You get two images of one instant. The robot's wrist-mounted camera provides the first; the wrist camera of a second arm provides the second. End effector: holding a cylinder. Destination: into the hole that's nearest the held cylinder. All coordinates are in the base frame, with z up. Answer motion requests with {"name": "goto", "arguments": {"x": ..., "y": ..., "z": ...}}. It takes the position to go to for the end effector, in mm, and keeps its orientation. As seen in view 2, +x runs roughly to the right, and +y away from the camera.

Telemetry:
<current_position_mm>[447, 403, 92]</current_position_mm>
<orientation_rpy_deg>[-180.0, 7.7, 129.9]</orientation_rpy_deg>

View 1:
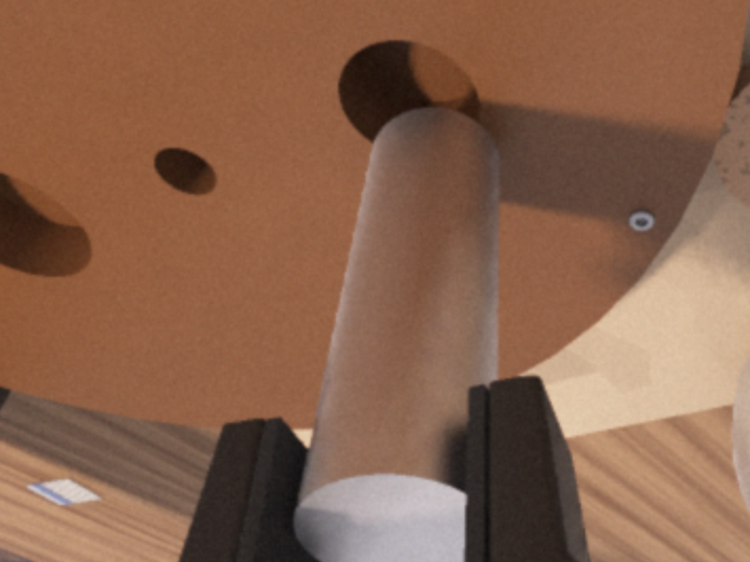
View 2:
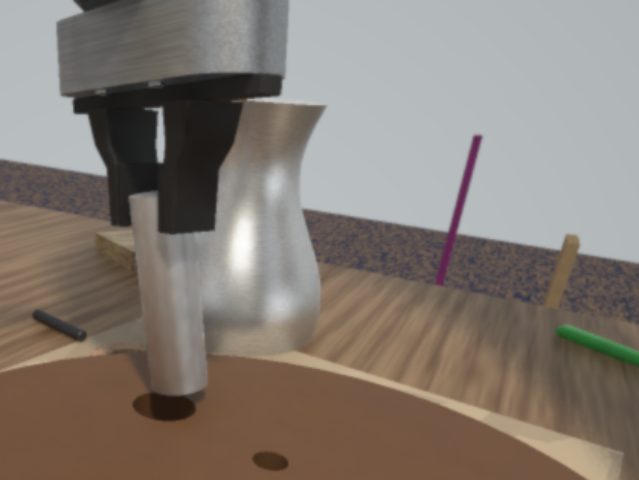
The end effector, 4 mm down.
{"name": "goto", "arguments": {"x": 447, "y": 403, "z": 88}}
